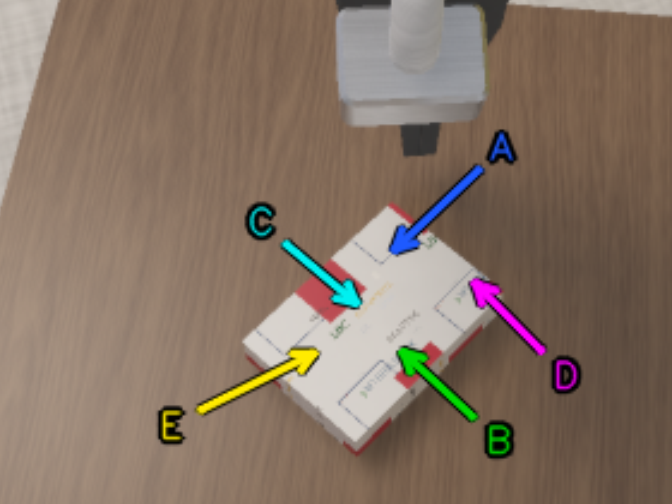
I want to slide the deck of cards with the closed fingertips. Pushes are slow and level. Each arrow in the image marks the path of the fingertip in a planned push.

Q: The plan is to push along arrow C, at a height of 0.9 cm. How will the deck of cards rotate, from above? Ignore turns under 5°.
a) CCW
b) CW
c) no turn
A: c
